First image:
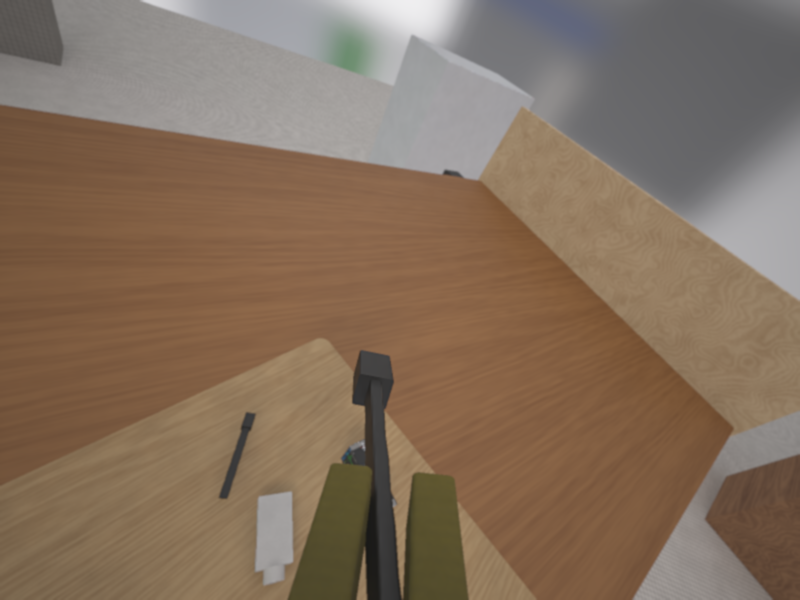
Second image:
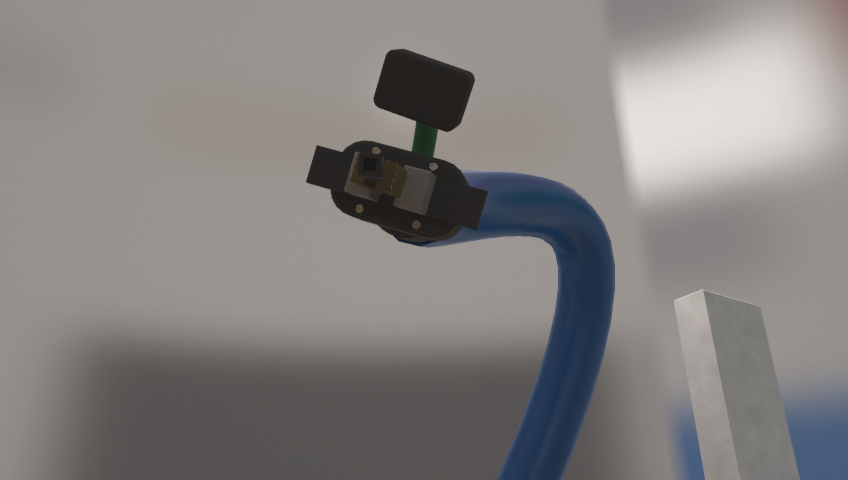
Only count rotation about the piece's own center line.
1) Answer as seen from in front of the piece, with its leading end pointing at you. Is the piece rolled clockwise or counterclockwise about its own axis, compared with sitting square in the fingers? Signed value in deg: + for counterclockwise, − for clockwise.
11

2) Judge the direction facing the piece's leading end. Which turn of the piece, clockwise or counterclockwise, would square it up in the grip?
clockwise

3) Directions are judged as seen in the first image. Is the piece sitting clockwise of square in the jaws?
yes
